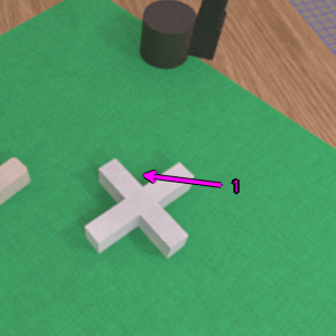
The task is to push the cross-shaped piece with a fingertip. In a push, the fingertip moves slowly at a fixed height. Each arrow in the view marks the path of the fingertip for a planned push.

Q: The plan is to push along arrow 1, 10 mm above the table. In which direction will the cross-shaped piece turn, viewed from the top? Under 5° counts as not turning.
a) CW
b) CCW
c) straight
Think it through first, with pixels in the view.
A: The push goes from [220, 185] to [145, 175].
In the view, it goes mostly left.
The center of mass is at [140, 206].
The push's line passes above the center of mass.
Pushing left, above the center of mass, turns it counterclockwise.
Answer: b
